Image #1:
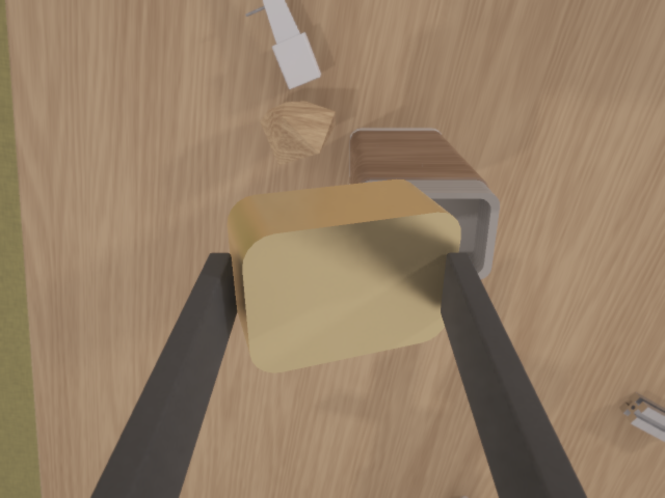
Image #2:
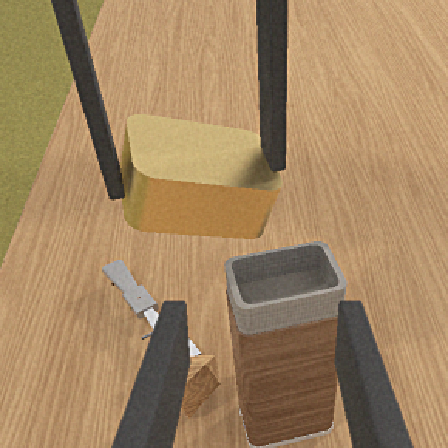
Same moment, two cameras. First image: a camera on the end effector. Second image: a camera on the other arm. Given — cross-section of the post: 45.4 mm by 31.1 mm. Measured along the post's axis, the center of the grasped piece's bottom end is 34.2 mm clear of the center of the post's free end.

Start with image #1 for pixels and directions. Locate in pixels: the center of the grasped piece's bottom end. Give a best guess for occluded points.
(327, 251)
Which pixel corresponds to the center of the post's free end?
(427, 238)
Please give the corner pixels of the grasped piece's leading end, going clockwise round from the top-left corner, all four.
(224, 197), (420, 176), (409, 293), (236, 324)
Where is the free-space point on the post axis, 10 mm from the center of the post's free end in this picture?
(432, 250)
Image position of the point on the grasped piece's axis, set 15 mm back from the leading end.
(346, 279)
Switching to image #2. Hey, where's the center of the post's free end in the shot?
(284, 272)
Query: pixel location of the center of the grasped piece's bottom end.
(191, 203)
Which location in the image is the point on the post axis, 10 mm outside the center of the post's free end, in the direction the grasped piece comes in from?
(284, 254)
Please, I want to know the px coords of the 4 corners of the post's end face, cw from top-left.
(222, 259), (324, 239), (350, 287), (238, 311)
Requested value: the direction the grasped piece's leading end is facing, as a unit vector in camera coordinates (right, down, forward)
[-0.30, 0.65, 0.70]
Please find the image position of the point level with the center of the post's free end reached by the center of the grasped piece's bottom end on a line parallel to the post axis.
(202, 271)
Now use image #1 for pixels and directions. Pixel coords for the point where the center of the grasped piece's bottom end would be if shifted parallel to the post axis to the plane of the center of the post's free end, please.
(329, 209)
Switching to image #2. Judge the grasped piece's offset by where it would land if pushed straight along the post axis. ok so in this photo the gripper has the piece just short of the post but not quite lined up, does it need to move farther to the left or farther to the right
farther to the right
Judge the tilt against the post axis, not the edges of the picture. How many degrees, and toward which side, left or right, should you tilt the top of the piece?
19 degrees, left
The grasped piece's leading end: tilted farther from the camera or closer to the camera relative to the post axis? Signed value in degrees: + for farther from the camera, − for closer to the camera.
2
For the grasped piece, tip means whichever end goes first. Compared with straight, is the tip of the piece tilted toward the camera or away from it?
The tip is tilted 2° away from the camera.
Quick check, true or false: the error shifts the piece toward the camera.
False
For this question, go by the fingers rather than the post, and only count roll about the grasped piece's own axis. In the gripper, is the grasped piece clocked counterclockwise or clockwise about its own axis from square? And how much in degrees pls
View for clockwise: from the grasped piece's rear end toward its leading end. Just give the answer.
1° clockwise
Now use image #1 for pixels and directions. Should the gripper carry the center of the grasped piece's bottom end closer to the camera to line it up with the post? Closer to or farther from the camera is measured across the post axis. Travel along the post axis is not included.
no
